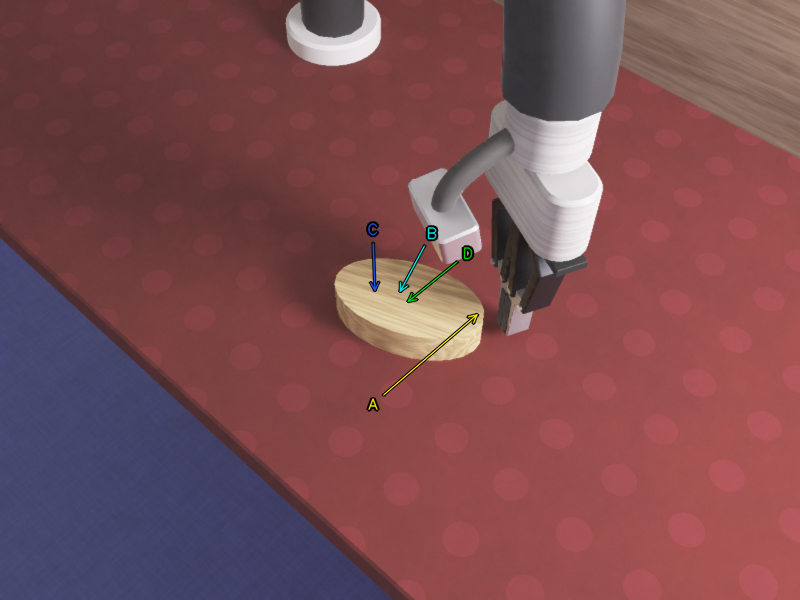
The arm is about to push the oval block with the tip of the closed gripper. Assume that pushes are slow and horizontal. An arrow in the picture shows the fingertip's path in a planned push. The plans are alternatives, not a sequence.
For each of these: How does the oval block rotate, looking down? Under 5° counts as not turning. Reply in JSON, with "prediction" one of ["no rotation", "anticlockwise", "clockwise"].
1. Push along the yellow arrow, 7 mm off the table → {"prediction": "anticlockwise"}
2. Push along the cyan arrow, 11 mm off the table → {"prediction": "anticlockwise"}
